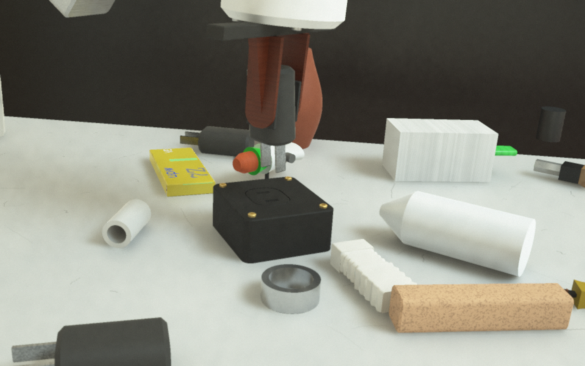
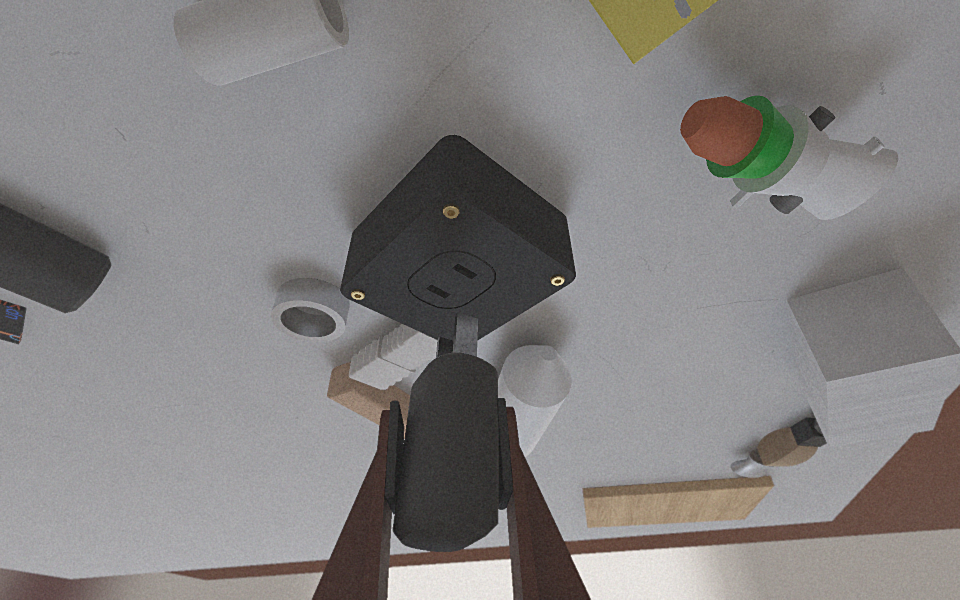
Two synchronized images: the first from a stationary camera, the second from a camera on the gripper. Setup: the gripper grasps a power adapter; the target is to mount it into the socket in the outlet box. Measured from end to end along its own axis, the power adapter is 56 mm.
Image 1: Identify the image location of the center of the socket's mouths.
(267, 196)
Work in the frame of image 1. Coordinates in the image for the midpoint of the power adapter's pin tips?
(273, 168)
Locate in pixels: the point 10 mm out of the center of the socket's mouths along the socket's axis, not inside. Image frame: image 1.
(268, 179)
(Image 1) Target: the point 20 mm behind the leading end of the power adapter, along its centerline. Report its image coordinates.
(272, 133)
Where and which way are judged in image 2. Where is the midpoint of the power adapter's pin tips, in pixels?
(457, 328)
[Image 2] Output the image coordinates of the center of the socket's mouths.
(451, 281)
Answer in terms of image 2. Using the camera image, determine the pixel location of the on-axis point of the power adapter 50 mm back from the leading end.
(445, 508)
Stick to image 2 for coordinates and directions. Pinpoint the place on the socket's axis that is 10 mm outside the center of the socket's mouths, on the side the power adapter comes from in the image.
(450, 308)
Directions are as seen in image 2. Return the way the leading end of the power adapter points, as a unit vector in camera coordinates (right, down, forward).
[0.02, -0.75, 0.66]
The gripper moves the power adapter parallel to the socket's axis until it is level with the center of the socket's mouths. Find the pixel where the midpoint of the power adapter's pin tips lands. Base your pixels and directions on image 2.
(458, 285)
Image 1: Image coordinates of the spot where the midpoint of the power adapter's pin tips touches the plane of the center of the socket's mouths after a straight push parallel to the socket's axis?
(272, 195)
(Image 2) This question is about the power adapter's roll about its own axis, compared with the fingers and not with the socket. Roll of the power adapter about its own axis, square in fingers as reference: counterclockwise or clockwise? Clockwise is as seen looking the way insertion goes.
clockwise
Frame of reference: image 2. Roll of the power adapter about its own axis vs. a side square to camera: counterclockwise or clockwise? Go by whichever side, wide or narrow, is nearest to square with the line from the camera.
clockwise
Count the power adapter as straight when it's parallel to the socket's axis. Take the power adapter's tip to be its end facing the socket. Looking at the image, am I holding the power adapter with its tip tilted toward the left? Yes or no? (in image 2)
No
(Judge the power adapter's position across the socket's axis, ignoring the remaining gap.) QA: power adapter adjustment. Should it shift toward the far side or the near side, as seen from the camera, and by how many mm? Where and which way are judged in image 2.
Near side, 1.7 mm
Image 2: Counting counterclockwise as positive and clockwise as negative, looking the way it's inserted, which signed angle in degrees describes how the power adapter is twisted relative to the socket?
15°
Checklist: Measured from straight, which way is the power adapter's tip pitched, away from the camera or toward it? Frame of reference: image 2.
The tip is pitched 3° away from the camera.
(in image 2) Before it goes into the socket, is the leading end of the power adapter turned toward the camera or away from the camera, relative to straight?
away
